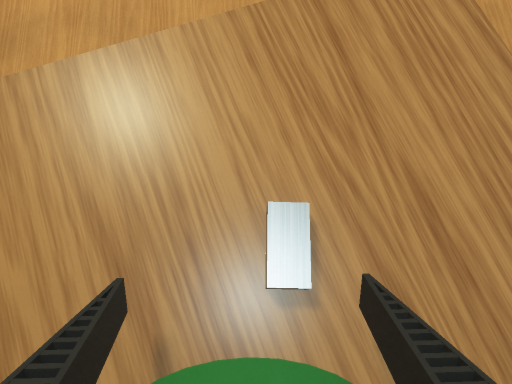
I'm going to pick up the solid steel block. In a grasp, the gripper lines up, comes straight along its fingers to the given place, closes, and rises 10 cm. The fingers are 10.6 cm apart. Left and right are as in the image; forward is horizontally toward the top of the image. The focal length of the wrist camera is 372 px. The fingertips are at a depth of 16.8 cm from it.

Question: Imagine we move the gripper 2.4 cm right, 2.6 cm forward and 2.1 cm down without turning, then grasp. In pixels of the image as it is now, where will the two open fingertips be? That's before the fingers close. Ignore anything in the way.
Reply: (188, 245) and (388, 242)

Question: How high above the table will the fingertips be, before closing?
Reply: 1.1 cm

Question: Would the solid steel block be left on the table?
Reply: No.

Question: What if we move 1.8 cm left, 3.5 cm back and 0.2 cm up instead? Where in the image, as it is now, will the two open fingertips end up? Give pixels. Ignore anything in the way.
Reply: (72, 381) and (327, 374)

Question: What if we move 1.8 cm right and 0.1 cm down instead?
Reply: (167, 295) and (398, 290)
